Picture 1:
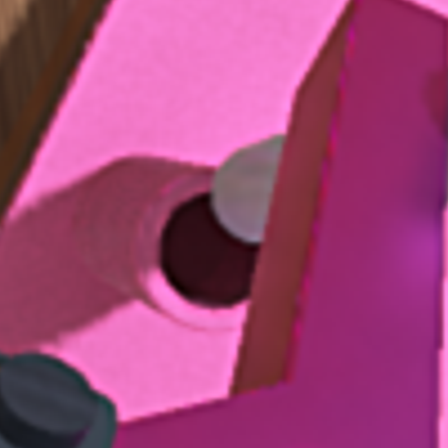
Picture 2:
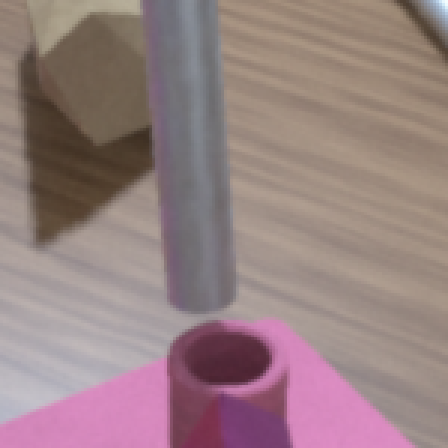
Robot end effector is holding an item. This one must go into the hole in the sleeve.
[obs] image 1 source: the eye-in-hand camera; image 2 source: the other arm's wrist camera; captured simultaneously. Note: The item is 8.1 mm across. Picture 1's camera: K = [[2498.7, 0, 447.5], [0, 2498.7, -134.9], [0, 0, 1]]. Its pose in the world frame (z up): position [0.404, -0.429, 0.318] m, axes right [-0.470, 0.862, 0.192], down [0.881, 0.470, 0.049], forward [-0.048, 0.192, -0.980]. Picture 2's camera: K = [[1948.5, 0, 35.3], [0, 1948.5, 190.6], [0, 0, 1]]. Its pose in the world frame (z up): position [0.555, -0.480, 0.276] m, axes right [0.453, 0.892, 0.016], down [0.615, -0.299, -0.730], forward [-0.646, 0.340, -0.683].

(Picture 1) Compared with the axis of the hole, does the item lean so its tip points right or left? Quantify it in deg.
Left, 3°
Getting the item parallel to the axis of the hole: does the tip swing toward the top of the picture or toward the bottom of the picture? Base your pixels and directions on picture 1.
Up
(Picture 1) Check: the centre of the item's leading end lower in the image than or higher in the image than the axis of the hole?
Higher
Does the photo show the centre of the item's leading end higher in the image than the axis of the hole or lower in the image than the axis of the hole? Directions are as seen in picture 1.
Higher
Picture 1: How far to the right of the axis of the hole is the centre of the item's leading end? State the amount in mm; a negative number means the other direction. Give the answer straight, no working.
3
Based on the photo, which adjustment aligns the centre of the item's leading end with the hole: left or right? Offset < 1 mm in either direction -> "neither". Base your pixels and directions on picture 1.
Left
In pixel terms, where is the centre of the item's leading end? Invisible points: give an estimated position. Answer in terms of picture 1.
(259, 192)
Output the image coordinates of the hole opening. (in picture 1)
(218, 250)
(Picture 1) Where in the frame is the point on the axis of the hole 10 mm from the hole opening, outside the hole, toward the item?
(239, 258)
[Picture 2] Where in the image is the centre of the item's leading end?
(202, 293)
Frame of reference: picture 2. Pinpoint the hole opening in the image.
(227, 355)
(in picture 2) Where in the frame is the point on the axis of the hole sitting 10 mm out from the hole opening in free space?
(227, 286)
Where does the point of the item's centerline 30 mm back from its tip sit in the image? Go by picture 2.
(183, 59)
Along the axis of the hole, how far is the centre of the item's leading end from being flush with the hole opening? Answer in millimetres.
5 mm
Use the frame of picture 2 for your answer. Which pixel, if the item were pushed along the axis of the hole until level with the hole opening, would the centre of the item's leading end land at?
(202, 327)
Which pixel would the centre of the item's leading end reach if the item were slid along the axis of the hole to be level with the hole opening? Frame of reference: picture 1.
(248, 190)
